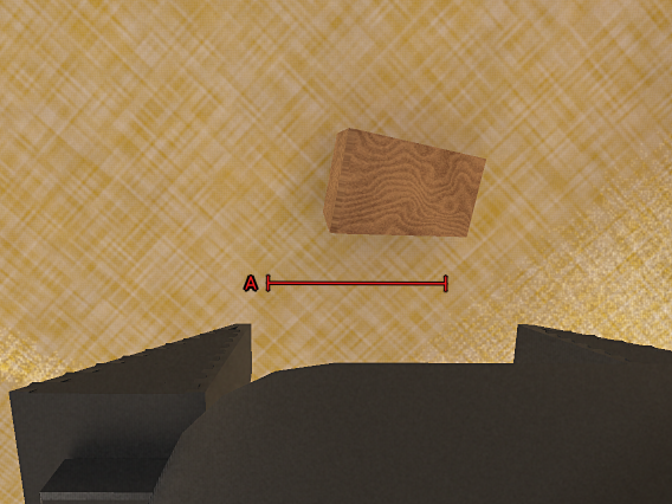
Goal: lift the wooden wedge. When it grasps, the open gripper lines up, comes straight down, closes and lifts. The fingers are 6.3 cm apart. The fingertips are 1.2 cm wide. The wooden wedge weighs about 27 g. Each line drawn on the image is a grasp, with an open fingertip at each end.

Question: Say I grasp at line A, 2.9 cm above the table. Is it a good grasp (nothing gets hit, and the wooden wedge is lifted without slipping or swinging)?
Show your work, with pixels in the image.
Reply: Open fingertips: [268, 283] and [445, 283]
Way in: clear.
Between the pads: nothing. They close 1.2 cm to the side of it.
Answer: No.
